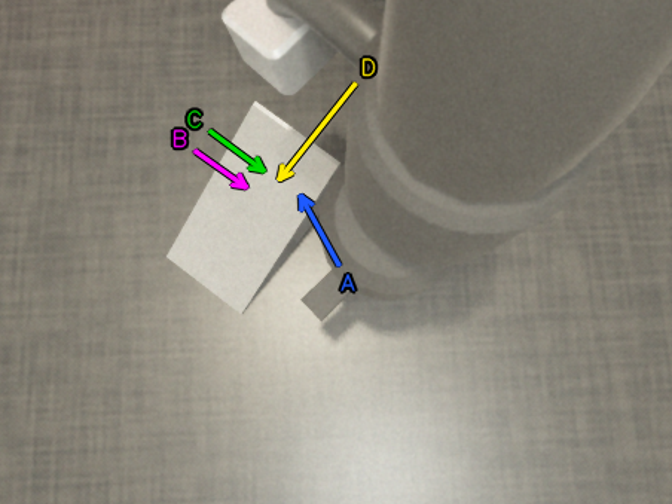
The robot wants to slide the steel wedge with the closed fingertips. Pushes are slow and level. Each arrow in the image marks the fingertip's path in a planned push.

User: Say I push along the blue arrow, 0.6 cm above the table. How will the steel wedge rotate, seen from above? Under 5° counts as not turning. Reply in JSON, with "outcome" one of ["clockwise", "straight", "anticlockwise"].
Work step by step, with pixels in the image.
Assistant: The push goes from [338, 264] to [301, 196].
In the image, it goes mostly up.
The center of mass is at [265, 197]. Projected to the push's height, it's at [267, 202].
The push's line passes right of the center of mass.
Pushing up, right of the center of mass, turns it counterclockwise.
Answer: {"outcome": "anticlockwise"}
